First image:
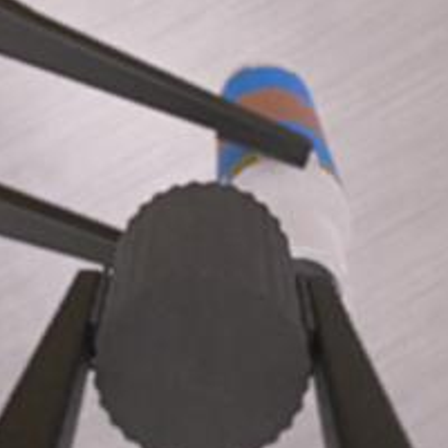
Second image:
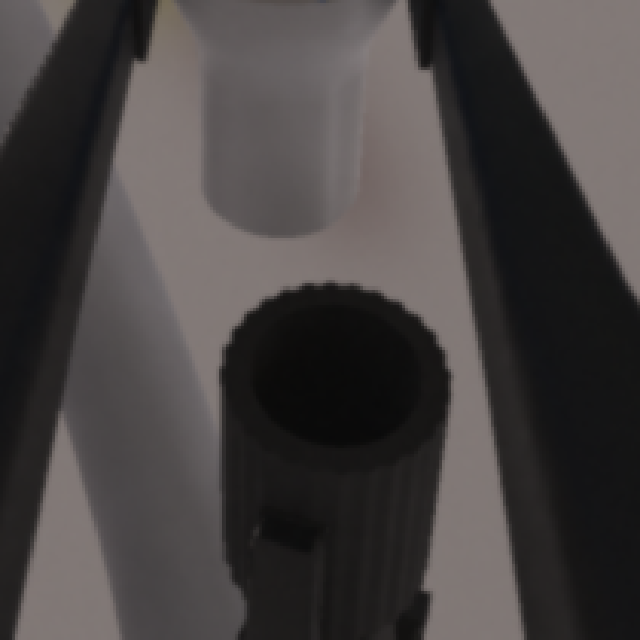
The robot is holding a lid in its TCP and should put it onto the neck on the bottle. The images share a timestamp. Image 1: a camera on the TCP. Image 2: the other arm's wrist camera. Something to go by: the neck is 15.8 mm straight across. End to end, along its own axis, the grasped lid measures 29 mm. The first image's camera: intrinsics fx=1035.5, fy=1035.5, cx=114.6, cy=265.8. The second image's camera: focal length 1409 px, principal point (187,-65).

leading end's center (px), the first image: (203,262)
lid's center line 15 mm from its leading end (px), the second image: (329,465)
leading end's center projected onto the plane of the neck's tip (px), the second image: (339,301)
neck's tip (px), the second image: (279,180)
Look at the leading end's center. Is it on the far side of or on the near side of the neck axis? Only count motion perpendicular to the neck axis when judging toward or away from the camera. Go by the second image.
near side
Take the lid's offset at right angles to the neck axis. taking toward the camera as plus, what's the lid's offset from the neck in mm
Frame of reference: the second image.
+14.8 mm
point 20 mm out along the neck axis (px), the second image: (276,311)
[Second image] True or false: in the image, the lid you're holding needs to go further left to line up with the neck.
True
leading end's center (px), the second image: (335,372)
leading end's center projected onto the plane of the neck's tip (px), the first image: (204,232)
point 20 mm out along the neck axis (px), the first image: (306,371)
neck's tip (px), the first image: (295,300)
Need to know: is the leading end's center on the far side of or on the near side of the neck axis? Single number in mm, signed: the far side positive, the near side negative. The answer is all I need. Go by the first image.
-11.1
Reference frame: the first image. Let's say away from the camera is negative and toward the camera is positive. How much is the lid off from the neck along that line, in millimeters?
+11.1 mm
